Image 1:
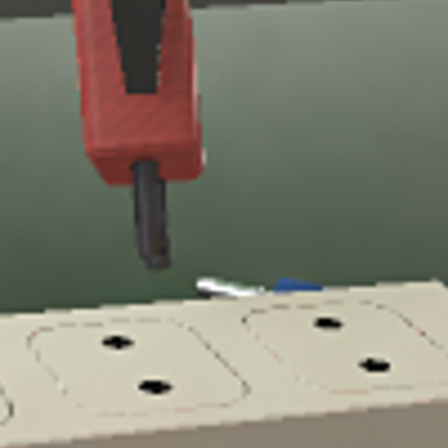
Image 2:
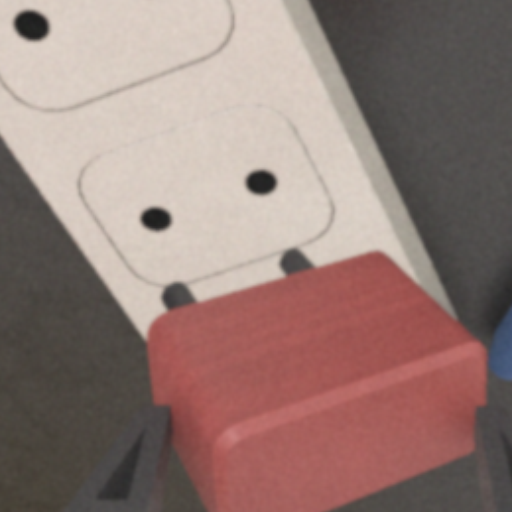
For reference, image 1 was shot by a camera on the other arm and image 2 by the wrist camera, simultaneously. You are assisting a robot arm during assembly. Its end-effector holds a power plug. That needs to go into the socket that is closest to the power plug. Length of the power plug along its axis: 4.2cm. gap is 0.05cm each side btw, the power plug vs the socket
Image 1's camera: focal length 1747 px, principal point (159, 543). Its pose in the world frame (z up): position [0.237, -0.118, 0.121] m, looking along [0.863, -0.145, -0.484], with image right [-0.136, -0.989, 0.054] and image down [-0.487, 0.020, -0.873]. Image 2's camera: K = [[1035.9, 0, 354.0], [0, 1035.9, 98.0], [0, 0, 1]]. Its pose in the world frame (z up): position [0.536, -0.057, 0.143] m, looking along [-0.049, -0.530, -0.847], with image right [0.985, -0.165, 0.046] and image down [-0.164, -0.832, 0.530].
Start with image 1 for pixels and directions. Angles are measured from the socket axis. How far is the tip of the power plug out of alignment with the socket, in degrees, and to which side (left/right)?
8 degrees, right

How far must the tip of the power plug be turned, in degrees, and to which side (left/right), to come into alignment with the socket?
8 degrees, left

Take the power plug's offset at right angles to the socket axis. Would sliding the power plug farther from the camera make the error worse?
Yes

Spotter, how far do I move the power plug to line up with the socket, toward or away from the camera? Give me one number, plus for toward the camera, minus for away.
+4.8 mm

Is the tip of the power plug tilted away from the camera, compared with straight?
No

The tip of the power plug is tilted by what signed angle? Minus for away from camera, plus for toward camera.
+25°

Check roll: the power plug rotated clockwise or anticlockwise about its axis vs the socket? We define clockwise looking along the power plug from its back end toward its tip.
clockwise
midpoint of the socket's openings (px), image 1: (136, 364)
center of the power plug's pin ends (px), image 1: (155, 264)
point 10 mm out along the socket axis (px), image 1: (138, 307)
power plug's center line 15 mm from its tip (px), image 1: (148, 172)
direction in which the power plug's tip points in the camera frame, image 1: [0.08, 0.99, 0.06]
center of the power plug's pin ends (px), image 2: (233, 275)
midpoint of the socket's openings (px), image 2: (208, 201)
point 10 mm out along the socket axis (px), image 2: (203, 240)
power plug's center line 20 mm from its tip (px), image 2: (287, 346)
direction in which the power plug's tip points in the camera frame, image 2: [-0.46, -0.34, 0.82]
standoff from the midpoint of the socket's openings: 15.7 mm
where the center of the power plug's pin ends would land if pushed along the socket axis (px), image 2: (238, 211)
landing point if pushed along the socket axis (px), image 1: (150, 353)

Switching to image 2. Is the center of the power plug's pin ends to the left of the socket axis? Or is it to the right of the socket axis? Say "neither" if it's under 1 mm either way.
right

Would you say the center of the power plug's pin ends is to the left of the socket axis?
no

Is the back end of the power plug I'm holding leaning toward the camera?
Yes.

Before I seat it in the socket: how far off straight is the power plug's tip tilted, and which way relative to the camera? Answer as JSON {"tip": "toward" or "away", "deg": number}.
{"tip": "away", "deg": 13}
